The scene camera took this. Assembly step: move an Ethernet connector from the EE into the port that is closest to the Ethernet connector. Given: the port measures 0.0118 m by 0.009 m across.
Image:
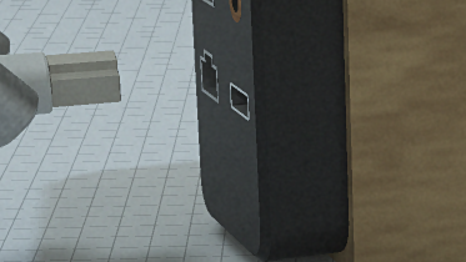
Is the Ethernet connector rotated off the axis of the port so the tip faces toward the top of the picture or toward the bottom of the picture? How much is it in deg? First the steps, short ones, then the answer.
Tip at (117, 77)
10 mm back along its center line: (71, 80)
If it were straight, that would be at (72, 80)
The difference has a component of 0.4 px toward the top of the picture
At about 4.51 px/mm, that's 0.4 / 4.51 = 0.1 mm
Its rear end leans asin(0.1 / 10) = 1° that way, so its tip points toward the bottom of the picture
Answer: 1° down

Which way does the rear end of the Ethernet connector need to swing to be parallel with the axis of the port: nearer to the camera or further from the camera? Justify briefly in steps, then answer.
Tip at (117, 77)
10 mm back along its center line: (71, 80)
If it were straight, that would be at (72, 80)
The difference has a component of 1.2 px further from the camera
At about 0.93 px/mm, that's 1.2 / 0.93 = 1.3 mm
Its rear end leans asin(1.3 / 10) = 7° that way, so its tip points nearer to the camera
Answer: Nearer

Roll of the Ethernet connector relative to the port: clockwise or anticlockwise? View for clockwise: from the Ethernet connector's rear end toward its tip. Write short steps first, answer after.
Across its tip, its midline runs from (116, 59) to (118, 94)
Matched to the port, that would run from (115, 57) to (118, 96)
So it's rolled about 13° clockwise
Answer: Clockwise
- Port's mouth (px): (209, 79)
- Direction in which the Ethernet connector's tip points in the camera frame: [0.94, -0.12, 0.32]
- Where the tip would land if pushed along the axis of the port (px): (208, 69)
